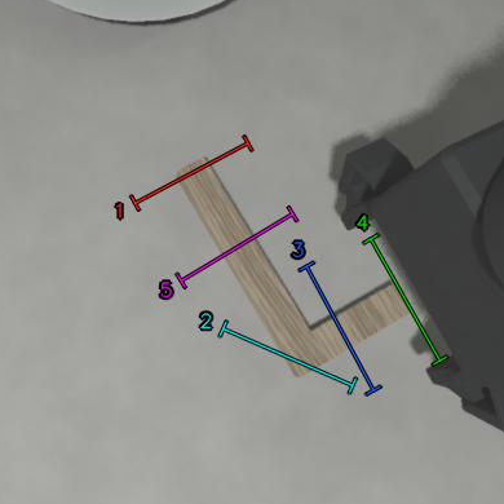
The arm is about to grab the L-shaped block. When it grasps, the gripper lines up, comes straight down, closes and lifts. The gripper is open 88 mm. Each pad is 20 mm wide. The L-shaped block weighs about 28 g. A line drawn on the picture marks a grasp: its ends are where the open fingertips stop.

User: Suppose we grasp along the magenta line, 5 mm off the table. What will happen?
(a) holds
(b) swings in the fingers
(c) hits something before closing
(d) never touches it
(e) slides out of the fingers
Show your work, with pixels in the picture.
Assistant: Open fingertips: (181, 280) and (292, 213)
Way in: clear.
The fingers overlap it by 5 mm from their tips.
Width at the pads: 21 mm
Once gripped, the pads press on it head-on.
Weight: about 28 g
Center of mass: (280, 281), 36 mm horizontally from the middle of where it's gripped
The pads can hold that.
Answer: a
